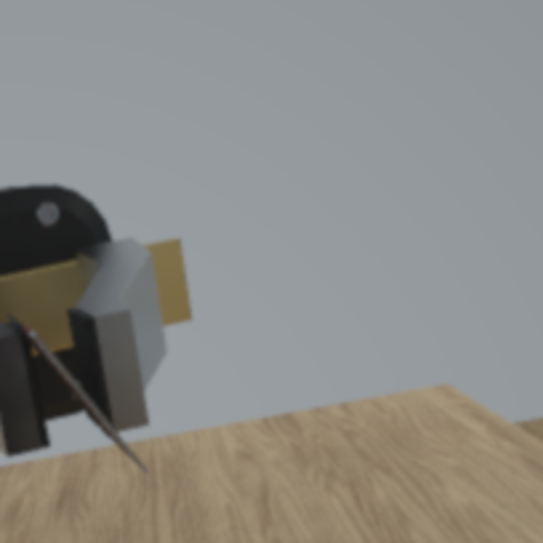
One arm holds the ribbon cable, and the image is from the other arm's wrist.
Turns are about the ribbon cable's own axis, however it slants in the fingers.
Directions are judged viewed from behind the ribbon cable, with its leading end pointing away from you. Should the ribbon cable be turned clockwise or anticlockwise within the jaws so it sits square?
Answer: Anticlockwise

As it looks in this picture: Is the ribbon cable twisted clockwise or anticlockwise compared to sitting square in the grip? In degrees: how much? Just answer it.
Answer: Anticlockwise, 28°

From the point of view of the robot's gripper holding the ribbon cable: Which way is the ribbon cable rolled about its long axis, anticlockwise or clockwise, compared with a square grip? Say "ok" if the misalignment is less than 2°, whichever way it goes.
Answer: Clockwise

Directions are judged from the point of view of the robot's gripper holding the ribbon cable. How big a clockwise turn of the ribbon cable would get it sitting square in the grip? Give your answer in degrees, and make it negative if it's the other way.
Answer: -28
